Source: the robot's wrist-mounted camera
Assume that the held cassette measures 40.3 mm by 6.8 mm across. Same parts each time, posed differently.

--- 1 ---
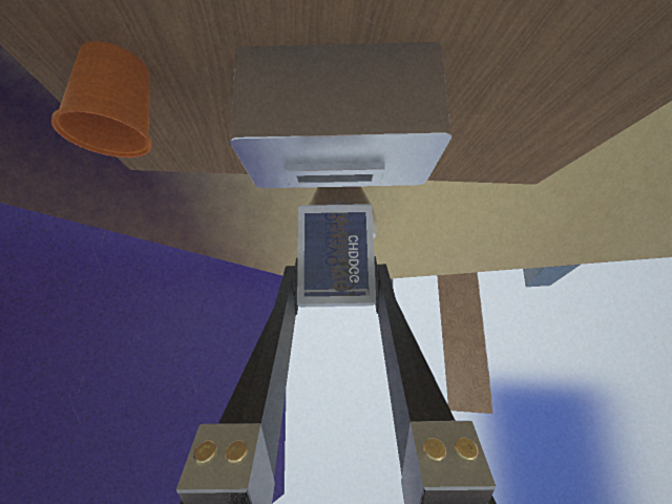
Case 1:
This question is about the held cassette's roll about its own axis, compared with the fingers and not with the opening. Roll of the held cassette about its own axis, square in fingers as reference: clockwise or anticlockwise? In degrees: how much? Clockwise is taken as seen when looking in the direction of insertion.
0°
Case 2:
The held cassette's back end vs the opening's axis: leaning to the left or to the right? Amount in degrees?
0°
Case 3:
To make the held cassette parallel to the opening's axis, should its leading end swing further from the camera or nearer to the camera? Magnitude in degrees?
0°
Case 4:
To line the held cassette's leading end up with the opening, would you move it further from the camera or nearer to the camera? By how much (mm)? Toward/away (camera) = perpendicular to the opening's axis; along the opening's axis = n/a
0.0 mm

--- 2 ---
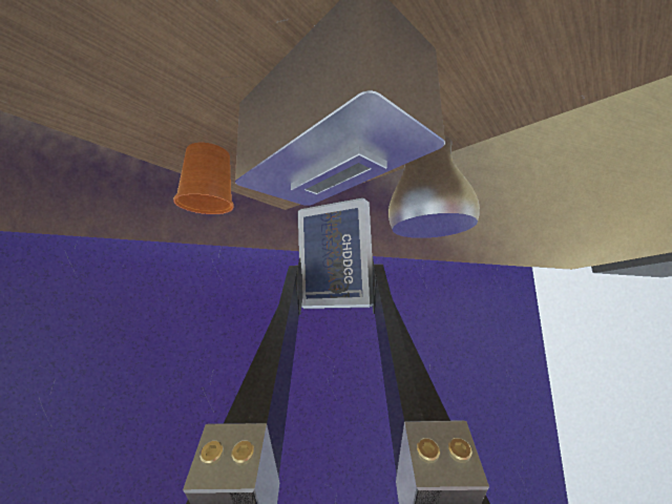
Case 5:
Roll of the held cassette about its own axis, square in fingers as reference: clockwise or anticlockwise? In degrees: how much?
Anticlockwise, 27°
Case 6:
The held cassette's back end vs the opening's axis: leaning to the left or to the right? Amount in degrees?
Right, 2°
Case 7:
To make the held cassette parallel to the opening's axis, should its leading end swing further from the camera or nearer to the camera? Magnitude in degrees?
Further, 6°
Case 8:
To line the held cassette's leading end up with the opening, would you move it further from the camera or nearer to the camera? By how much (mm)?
Nearer, 2.8 mm

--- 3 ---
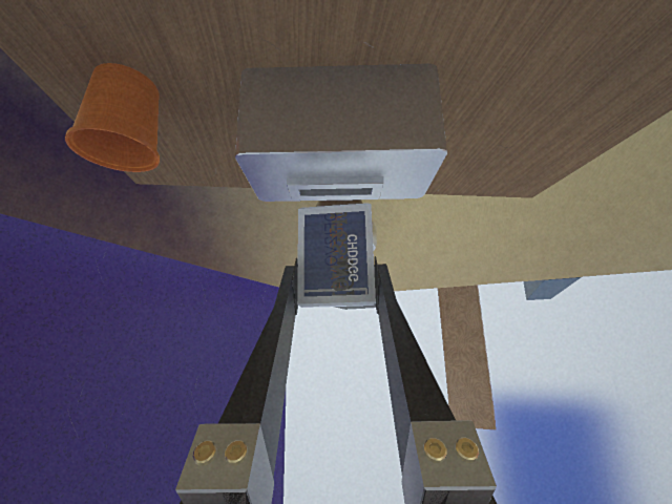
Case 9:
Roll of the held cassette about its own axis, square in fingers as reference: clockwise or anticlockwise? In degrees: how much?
Anticlockwise, 6°
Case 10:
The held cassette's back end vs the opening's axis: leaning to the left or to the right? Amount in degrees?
0°
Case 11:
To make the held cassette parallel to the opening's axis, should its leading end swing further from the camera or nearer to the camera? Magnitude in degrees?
0°
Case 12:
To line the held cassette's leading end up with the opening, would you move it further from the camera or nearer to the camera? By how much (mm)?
Further, 6.2 mm

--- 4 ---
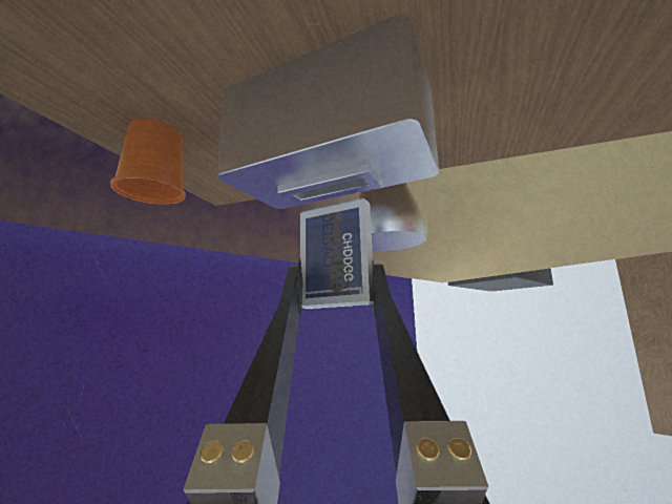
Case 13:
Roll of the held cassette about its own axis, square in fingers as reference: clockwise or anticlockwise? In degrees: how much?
Anticlockwise, 28°
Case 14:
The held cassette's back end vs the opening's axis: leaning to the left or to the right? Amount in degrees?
0°
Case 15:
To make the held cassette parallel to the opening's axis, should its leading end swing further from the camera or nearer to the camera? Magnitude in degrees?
0°
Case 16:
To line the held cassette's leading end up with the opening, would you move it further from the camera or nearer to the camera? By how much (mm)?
Nearer, 4.4 mm

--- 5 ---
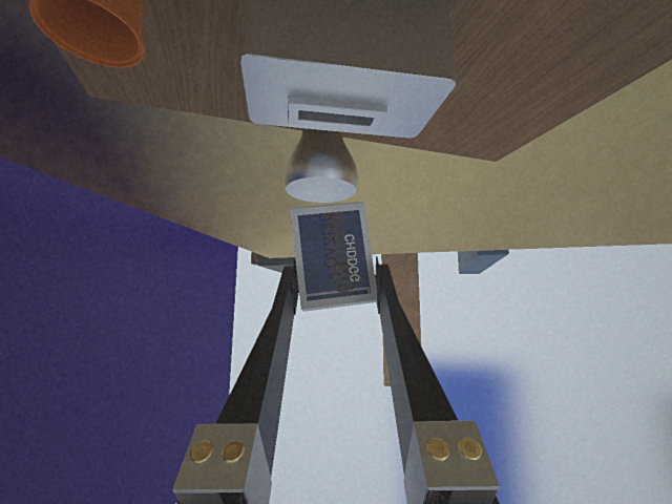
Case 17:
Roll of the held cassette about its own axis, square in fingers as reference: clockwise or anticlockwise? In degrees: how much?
Clockwise, 7°
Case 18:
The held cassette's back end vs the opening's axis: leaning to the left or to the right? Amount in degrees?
Right, 8°
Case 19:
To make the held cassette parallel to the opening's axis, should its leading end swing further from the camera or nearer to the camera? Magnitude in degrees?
Further, 2°
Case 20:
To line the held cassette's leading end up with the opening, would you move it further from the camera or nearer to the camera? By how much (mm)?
Nearer, 1.6 mm

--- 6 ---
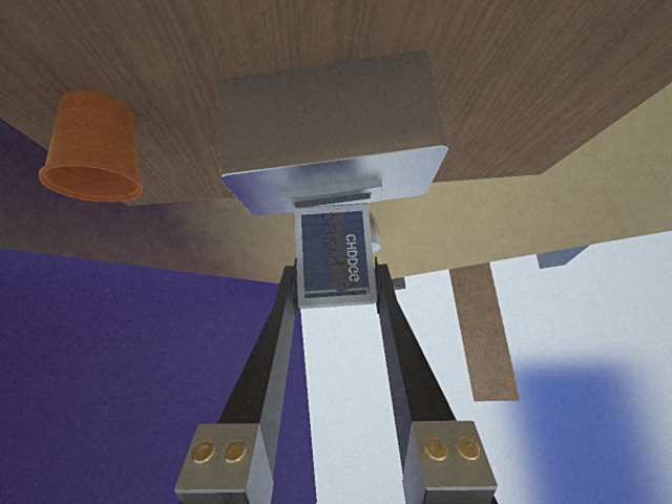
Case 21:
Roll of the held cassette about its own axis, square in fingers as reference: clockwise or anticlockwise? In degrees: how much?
0°
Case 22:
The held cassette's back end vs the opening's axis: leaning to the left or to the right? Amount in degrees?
Left, 3°
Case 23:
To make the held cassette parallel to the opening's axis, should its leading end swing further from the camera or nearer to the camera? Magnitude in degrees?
0°
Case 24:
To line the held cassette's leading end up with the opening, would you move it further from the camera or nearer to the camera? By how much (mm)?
Nearer, 2.7 mm

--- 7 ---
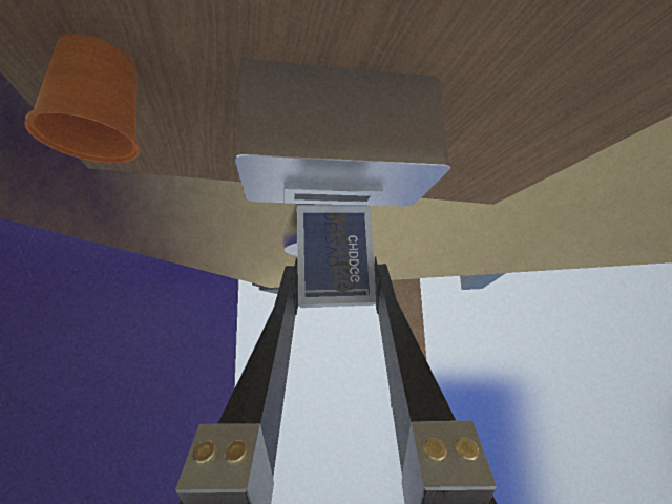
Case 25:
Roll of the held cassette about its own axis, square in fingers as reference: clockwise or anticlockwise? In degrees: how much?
Clockwise, 8°
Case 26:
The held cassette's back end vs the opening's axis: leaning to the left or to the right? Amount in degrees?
Right, 1°
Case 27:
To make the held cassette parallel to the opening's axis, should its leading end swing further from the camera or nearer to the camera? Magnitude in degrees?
0°
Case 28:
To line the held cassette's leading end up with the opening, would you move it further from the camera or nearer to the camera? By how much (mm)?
Further, 3.9 mm
